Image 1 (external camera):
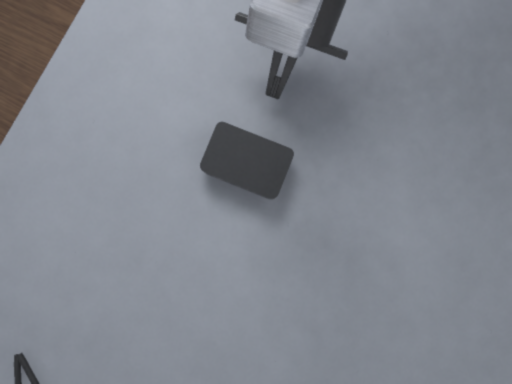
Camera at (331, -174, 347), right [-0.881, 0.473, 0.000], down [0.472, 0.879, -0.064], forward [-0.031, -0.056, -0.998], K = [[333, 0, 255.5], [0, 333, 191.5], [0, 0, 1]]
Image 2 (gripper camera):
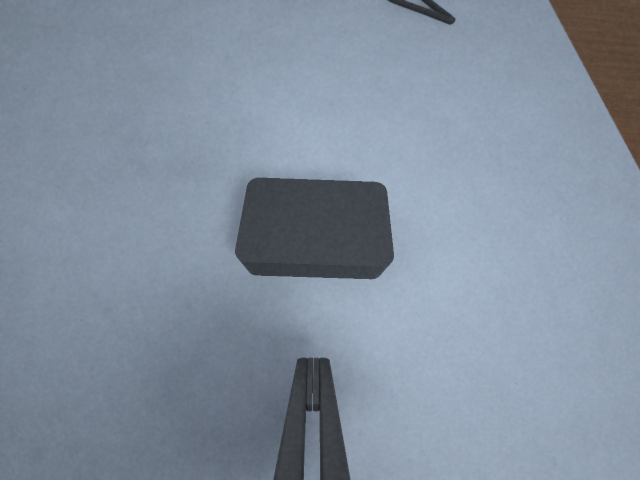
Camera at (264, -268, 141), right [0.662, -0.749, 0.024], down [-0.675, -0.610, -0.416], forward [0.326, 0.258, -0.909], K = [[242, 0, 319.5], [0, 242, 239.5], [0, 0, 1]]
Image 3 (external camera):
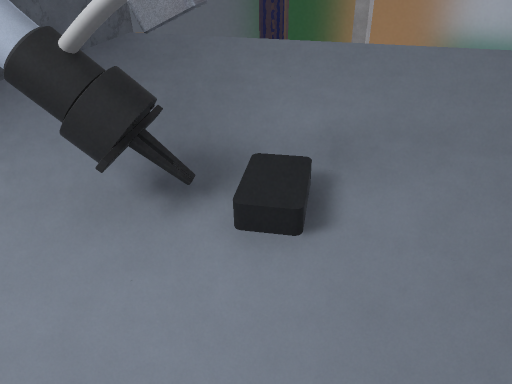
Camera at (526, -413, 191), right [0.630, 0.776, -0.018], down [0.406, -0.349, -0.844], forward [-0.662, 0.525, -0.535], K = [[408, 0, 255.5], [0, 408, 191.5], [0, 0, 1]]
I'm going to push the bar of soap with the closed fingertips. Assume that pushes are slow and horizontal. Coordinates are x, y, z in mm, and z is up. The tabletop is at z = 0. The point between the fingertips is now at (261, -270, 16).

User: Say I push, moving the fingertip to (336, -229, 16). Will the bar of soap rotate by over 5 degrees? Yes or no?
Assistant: Yes
